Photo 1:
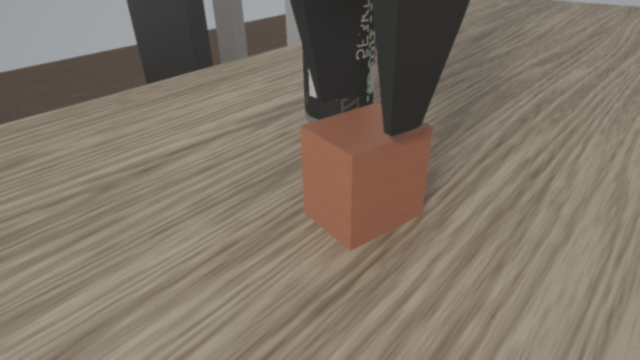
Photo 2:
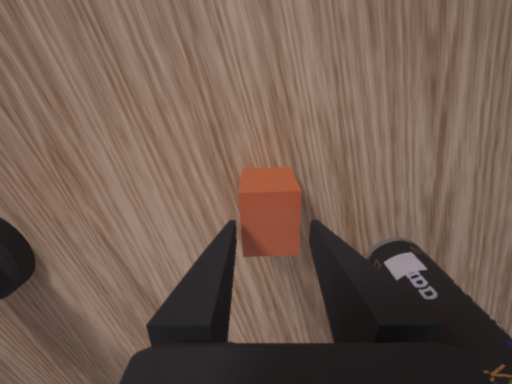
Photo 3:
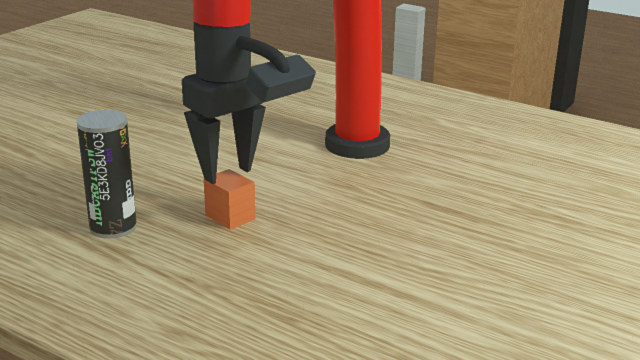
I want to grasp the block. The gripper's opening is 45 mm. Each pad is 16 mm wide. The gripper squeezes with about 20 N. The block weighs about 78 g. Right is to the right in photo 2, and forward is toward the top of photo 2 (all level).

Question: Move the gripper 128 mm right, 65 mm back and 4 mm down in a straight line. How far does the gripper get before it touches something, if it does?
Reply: About 63 mm
